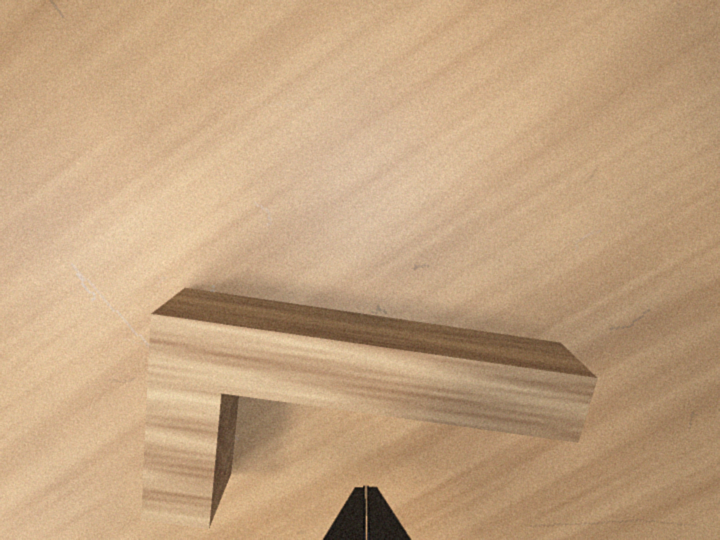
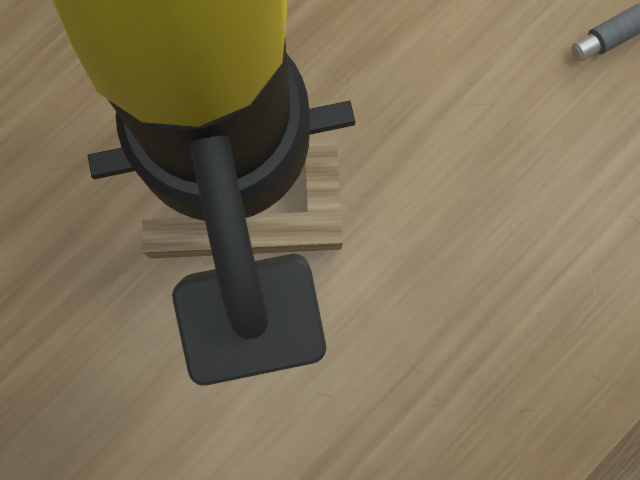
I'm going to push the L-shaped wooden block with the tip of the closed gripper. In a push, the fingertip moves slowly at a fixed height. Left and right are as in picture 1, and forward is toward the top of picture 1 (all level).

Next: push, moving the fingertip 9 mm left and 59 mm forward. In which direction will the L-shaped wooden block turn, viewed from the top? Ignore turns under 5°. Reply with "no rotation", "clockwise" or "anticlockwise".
anticlockwise

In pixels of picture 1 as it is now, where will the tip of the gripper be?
[326, 278]

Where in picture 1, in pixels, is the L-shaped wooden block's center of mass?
[321, 381]

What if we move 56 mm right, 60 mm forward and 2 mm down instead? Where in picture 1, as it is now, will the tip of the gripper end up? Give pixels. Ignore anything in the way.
[604, 271]
